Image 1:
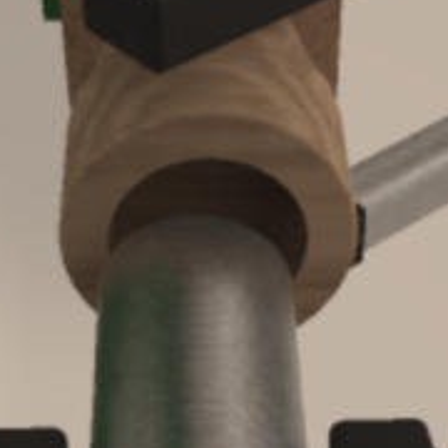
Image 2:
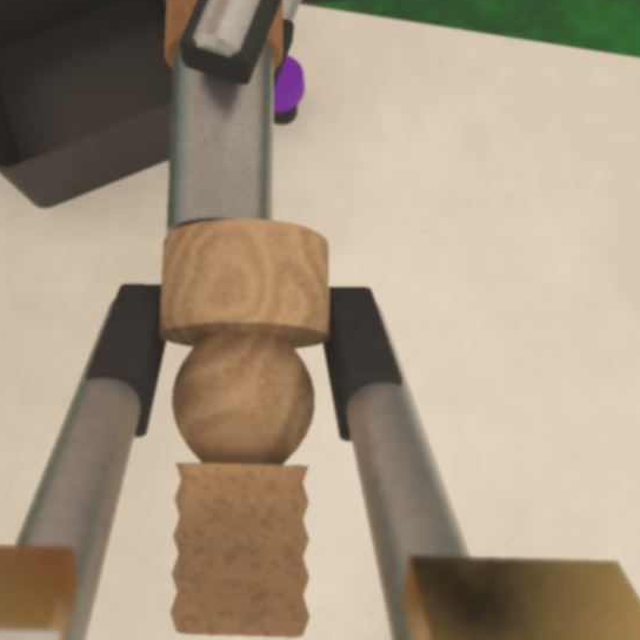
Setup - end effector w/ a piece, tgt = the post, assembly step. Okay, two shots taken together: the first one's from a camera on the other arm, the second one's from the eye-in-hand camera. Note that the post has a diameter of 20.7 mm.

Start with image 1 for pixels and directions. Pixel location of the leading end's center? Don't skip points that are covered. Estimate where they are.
x=208, y=242
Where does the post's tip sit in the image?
x=195, y=294
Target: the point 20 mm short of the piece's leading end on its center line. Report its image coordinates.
x=204, y=135
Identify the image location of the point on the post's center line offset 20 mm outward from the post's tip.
x=193, y=184
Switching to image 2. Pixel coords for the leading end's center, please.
x=245, y=245
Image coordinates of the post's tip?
x=219, y=235
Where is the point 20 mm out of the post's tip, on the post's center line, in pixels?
x=217, y=337
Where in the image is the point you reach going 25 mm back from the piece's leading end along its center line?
x=243, y=376
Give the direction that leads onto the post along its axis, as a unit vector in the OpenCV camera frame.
[0.02, -0.97, 0.24]
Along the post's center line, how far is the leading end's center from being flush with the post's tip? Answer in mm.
2.4 mm
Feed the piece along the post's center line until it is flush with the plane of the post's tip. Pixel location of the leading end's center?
x=245, y=233
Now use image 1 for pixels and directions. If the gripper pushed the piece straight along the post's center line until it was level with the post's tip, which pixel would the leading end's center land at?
x=208, y=256
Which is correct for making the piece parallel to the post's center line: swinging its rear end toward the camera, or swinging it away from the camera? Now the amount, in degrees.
0 degrees
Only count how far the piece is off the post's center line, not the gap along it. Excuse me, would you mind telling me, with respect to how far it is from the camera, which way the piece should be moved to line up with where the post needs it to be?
Farther from the camera
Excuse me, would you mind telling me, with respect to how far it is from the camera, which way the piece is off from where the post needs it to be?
Too near the camera
